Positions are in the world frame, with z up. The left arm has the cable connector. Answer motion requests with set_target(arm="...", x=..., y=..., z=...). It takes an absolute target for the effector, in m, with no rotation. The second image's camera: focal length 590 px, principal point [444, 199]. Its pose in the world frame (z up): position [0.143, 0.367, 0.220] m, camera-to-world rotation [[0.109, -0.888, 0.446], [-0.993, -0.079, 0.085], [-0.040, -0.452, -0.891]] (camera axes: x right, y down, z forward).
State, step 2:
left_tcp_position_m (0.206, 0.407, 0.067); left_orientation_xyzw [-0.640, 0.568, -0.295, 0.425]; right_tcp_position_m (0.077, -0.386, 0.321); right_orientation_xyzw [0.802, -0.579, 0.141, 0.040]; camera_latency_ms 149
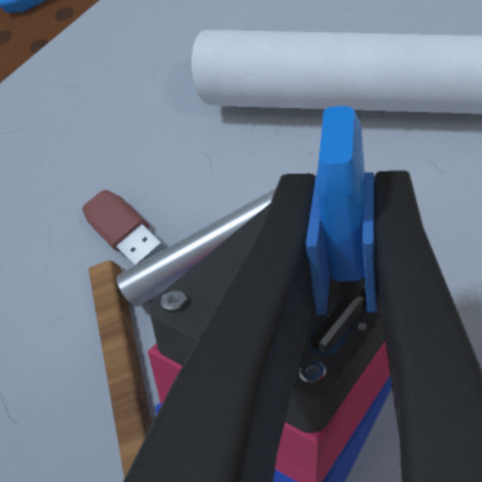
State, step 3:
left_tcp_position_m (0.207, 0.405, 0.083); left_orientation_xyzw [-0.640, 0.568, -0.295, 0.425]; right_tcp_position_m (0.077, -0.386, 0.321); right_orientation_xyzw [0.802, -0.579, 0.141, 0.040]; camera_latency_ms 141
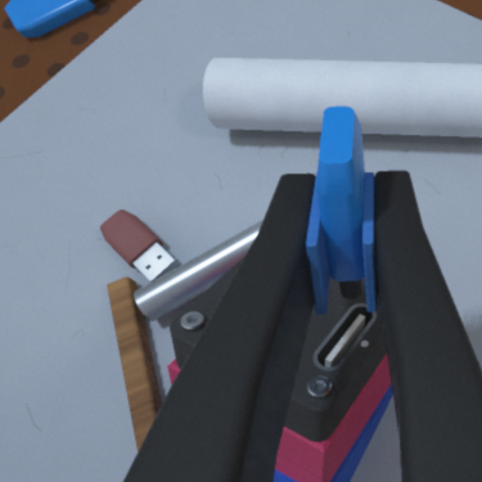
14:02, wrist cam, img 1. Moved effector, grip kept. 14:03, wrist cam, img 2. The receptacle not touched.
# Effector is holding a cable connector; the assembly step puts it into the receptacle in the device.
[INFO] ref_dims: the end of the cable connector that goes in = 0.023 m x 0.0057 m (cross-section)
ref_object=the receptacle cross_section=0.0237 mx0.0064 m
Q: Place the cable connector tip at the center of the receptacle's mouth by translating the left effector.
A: set_target(arm="left", x=0.191, y=0.407, z=0.067)
